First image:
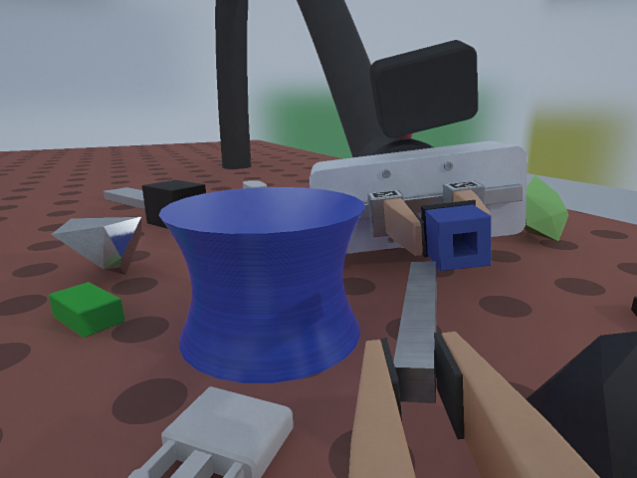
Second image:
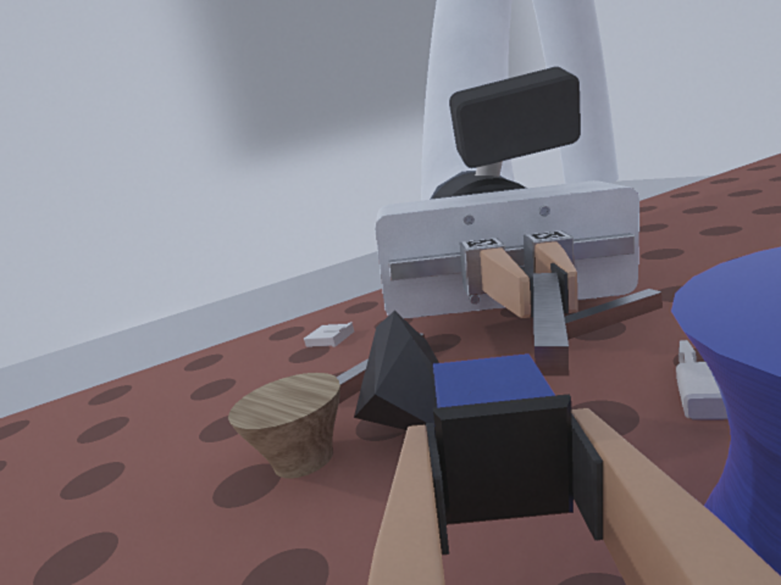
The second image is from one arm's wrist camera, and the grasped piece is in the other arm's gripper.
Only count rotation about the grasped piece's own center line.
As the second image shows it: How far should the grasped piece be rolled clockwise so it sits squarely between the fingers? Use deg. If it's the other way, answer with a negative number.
0
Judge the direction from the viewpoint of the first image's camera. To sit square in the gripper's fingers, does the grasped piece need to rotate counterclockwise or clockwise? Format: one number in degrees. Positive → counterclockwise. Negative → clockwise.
0
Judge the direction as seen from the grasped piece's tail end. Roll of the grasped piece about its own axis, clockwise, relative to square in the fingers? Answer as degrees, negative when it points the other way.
0
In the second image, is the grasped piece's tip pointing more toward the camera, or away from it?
Toward
